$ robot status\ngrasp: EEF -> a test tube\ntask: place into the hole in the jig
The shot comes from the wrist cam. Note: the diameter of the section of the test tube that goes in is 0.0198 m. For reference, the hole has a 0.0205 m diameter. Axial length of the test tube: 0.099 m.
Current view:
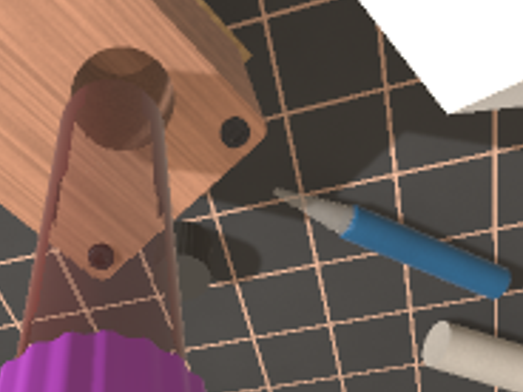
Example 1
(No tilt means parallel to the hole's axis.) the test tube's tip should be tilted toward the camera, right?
yes

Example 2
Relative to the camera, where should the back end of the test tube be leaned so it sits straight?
Away from the camera

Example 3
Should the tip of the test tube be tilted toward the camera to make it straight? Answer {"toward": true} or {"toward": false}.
{"toward": true}

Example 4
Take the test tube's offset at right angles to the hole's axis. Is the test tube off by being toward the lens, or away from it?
Away from the lens, 2.5 mm.

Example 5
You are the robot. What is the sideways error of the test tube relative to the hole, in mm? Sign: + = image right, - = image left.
-2.1 mm
